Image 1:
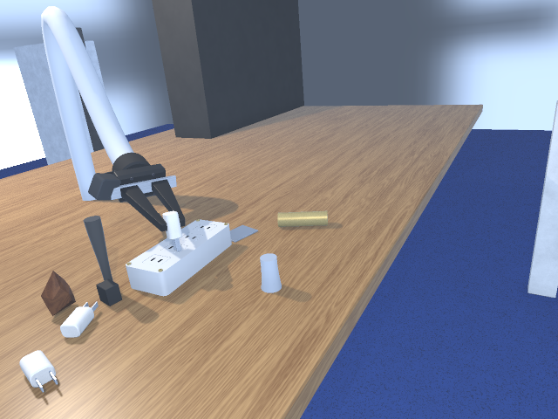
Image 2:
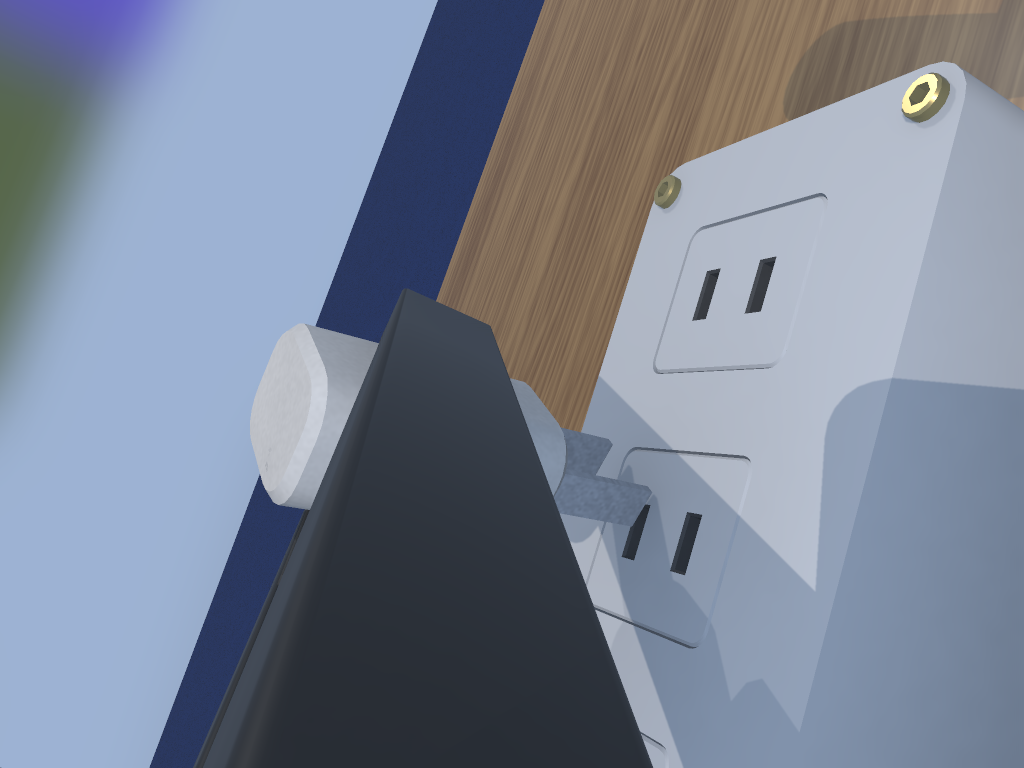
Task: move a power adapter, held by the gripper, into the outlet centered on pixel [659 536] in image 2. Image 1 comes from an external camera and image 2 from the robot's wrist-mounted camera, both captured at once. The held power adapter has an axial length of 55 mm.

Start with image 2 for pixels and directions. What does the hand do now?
Swing the power adapter's tail end 7° toward the top of the picture and 9° to the far side, pivoting on its tip. Turn it 29° counterclockwise, as seen from its tail end. Shift the power adapter 6 mm toward the bottom of the picture and 12 mm to the near side. Then slide it straight in.
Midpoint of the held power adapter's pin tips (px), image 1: (177, 250)
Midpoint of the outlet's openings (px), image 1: (174, 248)
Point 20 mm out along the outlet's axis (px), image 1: (171, 235)
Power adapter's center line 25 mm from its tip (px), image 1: (174, 233)
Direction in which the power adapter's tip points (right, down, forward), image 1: [0.15, 0.97, 0.19]
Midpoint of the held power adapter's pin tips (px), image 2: (621, 481)
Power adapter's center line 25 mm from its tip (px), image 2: (483, 452)
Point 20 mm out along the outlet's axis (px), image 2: (539, 494)
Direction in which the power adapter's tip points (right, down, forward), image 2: [0.83, 0.22, 0.51]
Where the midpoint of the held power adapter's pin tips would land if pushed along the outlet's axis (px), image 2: (630, 484)
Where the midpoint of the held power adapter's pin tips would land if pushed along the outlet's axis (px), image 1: (177, 251)
